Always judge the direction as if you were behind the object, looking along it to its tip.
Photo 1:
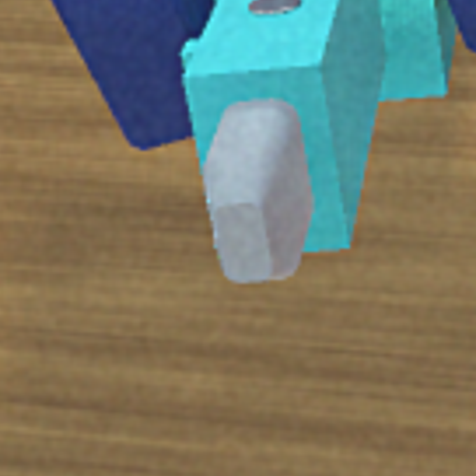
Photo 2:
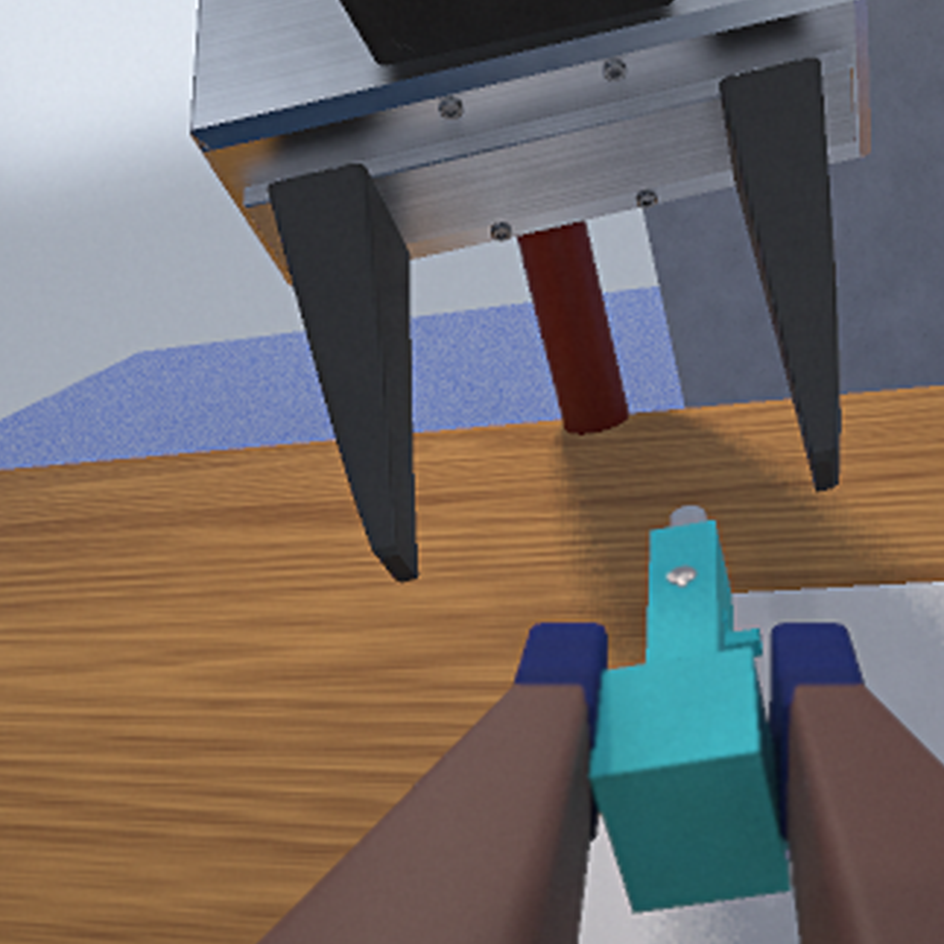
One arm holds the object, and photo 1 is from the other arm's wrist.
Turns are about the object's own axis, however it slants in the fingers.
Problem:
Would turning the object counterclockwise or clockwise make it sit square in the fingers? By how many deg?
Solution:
Clockwise, 12°
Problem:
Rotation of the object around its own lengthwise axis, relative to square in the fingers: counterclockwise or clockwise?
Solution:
Counterclockwise
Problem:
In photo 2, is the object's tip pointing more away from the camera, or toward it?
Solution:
Away
